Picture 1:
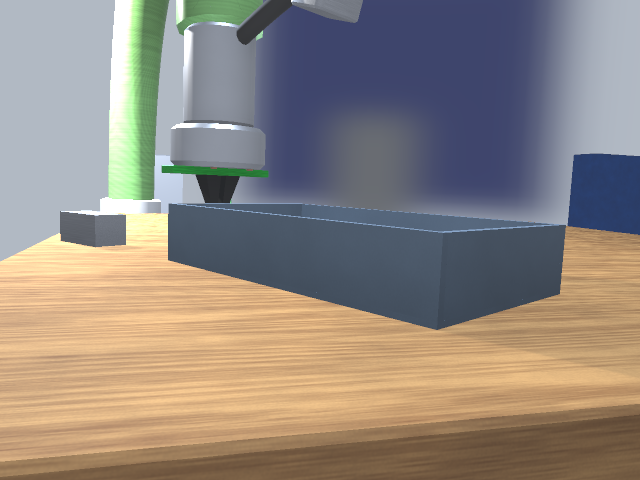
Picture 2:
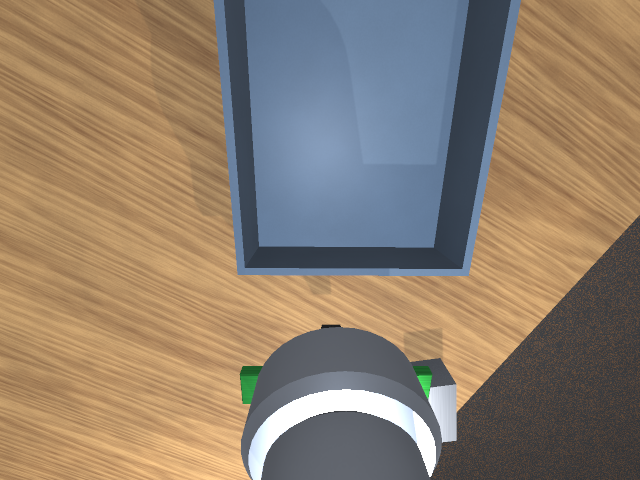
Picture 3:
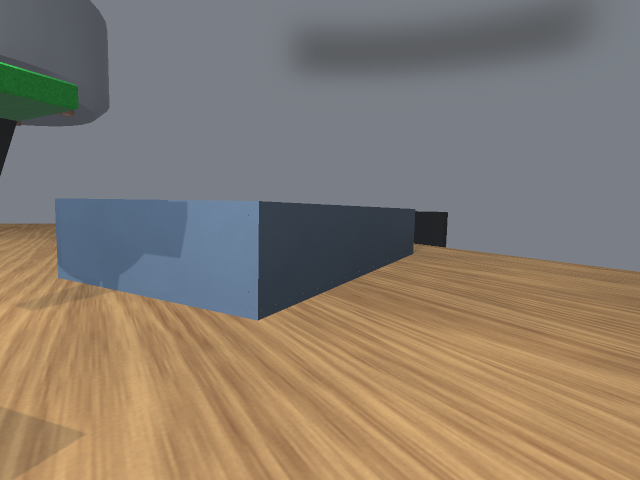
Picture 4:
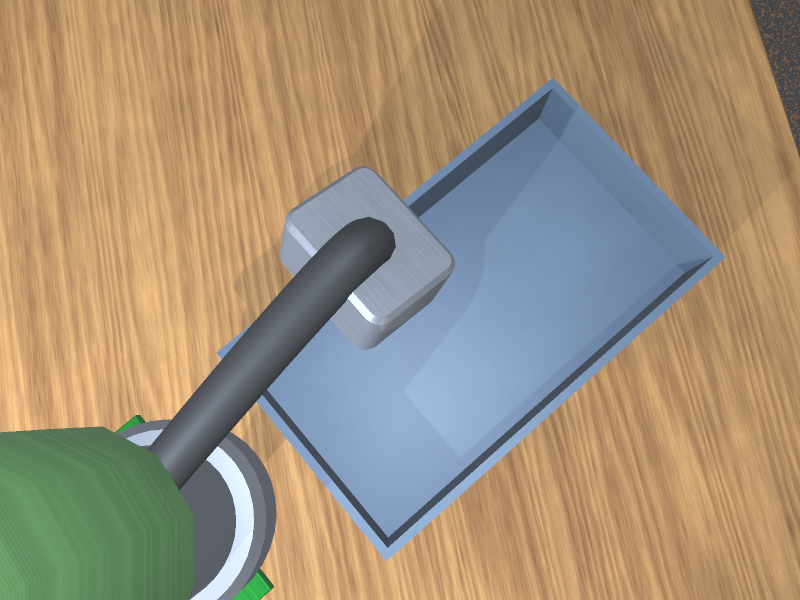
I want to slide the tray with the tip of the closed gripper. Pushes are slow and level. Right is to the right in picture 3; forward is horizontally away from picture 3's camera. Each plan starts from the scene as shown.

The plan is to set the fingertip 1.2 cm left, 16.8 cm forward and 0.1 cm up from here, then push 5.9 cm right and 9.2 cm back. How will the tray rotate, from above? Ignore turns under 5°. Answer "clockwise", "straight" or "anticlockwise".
anticlockwise

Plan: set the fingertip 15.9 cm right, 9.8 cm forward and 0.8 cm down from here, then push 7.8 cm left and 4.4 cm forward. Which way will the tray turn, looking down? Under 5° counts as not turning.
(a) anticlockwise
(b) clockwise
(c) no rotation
a

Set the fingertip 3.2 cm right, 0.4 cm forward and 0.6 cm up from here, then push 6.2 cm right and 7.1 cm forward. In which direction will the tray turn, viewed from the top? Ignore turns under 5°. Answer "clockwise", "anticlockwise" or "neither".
anticlockwise

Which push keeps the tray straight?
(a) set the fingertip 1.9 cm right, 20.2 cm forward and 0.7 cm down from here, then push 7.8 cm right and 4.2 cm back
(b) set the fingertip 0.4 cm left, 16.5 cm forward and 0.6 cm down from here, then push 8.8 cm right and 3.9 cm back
(b)

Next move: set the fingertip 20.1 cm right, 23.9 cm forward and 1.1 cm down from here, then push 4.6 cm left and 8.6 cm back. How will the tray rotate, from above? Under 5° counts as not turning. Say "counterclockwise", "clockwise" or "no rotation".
clockwise

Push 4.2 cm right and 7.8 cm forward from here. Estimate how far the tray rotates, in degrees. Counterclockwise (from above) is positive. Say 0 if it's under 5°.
0

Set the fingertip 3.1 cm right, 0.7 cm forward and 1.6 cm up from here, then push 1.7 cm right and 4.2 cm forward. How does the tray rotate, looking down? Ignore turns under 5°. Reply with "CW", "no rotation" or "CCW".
no rotation

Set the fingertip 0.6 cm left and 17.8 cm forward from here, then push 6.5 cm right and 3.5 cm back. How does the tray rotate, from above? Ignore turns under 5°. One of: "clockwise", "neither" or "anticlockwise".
neither

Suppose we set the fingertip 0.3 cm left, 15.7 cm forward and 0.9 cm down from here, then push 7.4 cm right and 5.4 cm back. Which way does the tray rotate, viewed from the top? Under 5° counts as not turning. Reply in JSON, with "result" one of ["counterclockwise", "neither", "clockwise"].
{"result": "counterclockwise"}

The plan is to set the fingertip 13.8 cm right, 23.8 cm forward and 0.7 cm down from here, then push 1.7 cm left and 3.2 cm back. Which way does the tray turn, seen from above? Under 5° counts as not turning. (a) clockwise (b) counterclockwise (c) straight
c
